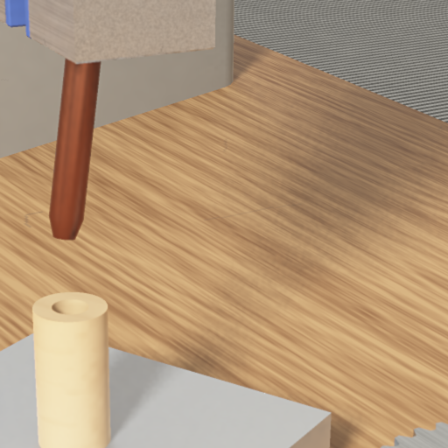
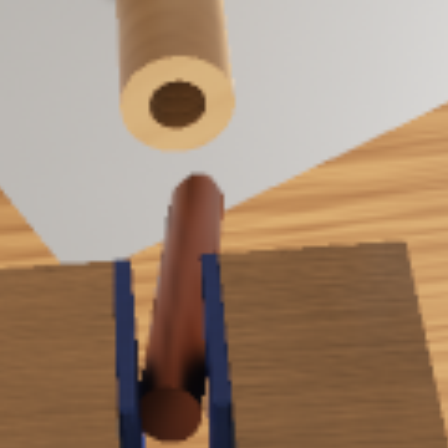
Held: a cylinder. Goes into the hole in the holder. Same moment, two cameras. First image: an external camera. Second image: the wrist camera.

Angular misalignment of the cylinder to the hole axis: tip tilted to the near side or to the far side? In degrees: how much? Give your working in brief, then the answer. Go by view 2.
If it were straight, the cylinder would be seen about 37° from end-on
It's seen about 26° from end-on
Its back end leans 37 - 26 = 11° to the near side, so its tip points to the far side
Final answer: 11° to the far side

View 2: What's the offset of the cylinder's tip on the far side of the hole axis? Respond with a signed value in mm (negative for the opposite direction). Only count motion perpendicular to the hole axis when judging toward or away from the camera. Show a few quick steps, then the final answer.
View 2: tip at [199, 188], hole at [177, 104]
View 1: tip at [64, 237], hole at [70, 306]
Let g be the gap along the axis, d the offset away from view 2's camera, and s the offset to the right in view 2
s ≈ 1.4 mm
In view 2 it looks 7.8 mm out along the axis: 0.56 g + 0.83 d - 0.01 s = 7.8
In view 1 it looks 10.1 mm out along the axis: 0.91 g - 0.18 d - 0.37 s = 10.1
Solving: g = 11.9 mm, d = 1.4 mm
Final answer: 1.4
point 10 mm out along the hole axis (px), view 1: [68, 245]
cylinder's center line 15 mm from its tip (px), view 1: [75, 135]
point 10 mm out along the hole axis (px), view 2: [182, 166]
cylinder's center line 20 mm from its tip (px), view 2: [185, 293]
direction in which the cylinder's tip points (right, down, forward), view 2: [0.15, -0.53, 0.84]
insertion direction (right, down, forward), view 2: [0.03, -0.68, 0.73]
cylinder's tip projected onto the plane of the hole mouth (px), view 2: [192, 114]
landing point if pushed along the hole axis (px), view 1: [66, 311]
